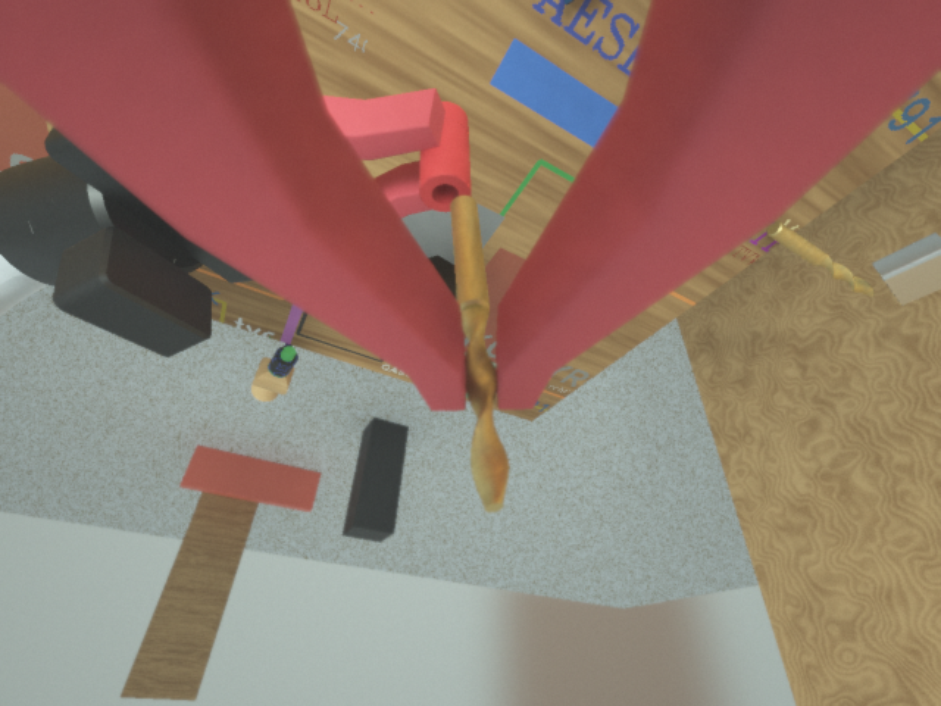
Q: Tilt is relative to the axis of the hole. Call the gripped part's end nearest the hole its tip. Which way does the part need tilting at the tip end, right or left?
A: Right
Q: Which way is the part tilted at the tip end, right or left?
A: Left
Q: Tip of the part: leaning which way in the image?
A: Left
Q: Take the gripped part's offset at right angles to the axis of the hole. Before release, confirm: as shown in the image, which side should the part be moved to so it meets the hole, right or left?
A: Left
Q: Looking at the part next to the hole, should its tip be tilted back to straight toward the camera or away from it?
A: Its tip should be tilted back toward the camera.
